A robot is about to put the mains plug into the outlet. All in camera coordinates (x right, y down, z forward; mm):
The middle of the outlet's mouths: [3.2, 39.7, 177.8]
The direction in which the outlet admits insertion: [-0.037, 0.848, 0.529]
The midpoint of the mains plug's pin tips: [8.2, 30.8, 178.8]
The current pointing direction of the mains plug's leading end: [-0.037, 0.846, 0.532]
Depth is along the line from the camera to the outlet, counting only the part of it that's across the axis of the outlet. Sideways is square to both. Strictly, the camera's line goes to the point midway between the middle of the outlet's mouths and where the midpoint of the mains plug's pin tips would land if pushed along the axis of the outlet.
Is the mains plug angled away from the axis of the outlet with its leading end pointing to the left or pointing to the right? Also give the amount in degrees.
0 degrees
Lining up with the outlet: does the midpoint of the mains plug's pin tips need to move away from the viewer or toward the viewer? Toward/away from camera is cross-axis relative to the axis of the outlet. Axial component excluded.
Toward
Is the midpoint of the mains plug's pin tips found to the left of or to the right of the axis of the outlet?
Right
